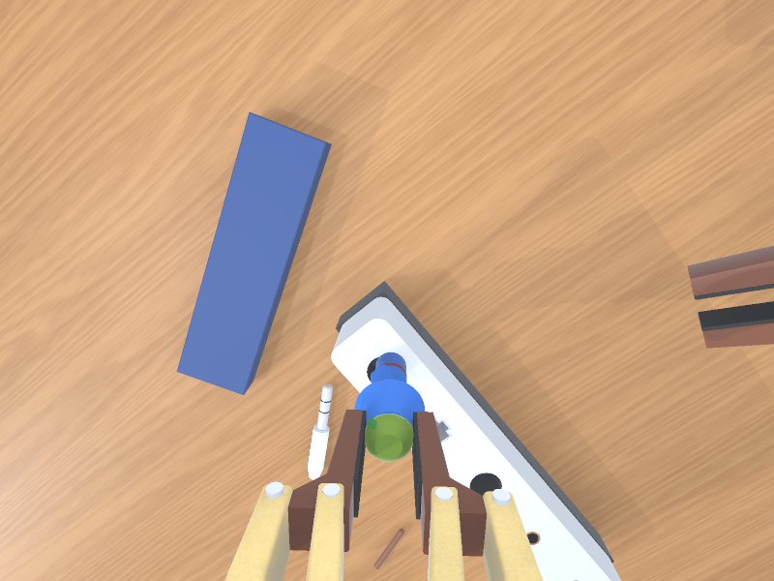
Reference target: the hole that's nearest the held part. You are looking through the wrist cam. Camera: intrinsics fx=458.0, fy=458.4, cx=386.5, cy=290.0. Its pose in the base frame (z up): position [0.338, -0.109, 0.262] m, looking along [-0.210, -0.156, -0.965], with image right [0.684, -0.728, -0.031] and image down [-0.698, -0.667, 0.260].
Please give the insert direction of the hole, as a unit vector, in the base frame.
[0.00, 0.00, -1.00]
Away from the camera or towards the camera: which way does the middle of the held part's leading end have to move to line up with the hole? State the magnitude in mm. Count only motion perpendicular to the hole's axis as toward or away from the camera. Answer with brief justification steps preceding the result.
Leading end at (390, 365), hole at (383, 372)
Gap along the axis ≈ 0.3 mm
Pushed straight in, it lands at (390, 365)
Its miss has a component of 7.2 px towards the camera
Scale that way ≈ 1.93 px/mm
Offset = 7.2 / 1.93 = 3.7 mm
=> Away, 3.7 mm
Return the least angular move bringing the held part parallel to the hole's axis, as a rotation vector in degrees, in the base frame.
[-1, 0, 0]
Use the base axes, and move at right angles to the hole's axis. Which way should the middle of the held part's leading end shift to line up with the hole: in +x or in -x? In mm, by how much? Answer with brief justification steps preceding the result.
Move right ≈ -3.1 mm, along [0.64, -0.77, 0.00]
Move away from the camera ≈ 3.7 mm, along [-0.77, -0.64, 0.00]
x: -3.1 × 0.64 + 3.7 × -0.77 = -4.8 mm
=> -x, 4.8 mm
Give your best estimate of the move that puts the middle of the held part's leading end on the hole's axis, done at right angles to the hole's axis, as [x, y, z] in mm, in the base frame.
[-4.8, 0.0, 0.0]
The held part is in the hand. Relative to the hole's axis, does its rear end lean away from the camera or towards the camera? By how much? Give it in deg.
Away, 1°
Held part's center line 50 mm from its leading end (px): (389, 423)
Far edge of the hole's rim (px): (382, 387)
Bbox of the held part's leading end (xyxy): [376, 352, 405, 379]
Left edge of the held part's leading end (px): (376, 364)
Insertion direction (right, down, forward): [0.03, -0.26, 0.97]
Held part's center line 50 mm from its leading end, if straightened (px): (387, 422)
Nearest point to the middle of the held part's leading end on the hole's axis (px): (383, 372)
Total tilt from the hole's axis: 1°
